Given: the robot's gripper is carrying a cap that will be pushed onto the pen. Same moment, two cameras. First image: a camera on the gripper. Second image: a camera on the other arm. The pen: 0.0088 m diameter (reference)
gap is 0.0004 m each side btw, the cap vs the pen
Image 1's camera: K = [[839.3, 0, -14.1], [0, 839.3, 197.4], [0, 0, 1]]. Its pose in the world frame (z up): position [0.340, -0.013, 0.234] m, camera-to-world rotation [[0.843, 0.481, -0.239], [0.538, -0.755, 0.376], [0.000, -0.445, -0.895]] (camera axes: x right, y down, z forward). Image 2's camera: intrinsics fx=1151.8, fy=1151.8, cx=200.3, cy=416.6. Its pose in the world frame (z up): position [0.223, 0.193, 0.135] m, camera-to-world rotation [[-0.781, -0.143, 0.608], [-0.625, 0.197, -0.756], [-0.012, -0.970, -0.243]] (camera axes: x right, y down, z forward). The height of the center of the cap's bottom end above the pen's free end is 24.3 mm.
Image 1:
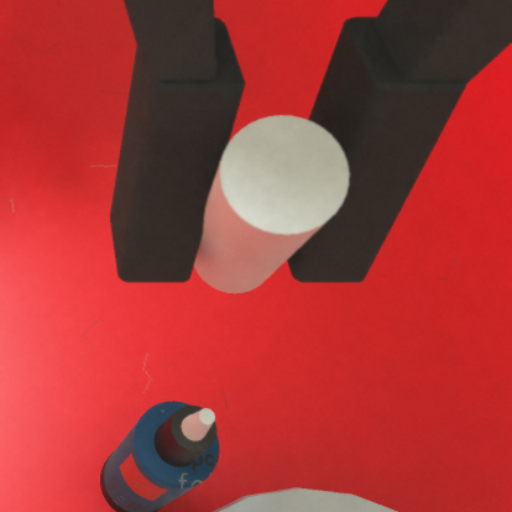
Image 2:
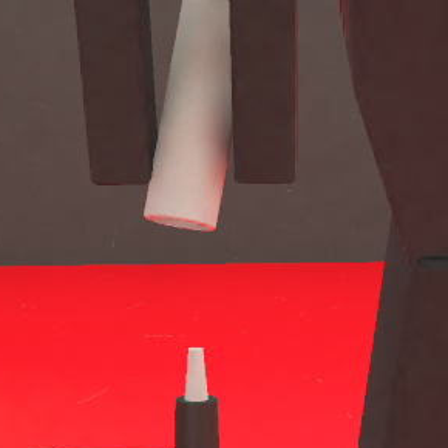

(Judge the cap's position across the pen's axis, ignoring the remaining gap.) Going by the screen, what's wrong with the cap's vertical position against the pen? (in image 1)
It's high
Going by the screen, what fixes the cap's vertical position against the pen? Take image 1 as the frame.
Bring it lower
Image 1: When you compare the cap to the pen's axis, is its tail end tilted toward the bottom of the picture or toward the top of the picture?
Down
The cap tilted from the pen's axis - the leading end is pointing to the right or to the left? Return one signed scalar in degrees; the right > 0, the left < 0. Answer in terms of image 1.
10
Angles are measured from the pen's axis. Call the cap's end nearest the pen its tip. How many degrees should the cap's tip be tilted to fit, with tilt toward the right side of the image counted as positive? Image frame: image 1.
-10°
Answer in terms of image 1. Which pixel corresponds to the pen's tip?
(206,416)
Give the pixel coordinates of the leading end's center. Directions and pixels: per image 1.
(232,253)
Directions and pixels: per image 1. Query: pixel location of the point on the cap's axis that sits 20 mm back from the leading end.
(250,225)
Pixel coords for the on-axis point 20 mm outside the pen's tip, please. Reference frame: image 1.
(240,386)
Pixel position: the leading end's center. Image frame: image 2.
(179,223)
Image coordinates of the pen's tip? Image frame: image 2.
(195,348)
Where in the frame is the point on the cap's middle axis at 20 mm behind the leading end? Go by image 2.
(201,101)
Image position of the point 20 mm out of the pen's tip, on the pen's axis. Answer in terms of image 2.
(194,239)
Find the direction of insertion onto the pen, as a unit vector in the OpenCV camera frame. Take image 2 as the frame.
[0.01, 0.97, 0.24]
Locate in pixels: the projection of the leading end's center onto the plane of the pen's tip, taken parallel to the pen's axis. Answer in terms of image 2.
(181,369)
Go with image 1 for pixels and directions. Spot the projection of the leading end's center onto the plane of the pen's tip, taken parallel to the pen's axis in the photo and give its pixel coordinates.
(195,307)
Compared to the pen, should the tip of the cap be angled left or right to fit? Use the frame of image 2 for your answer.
Right.
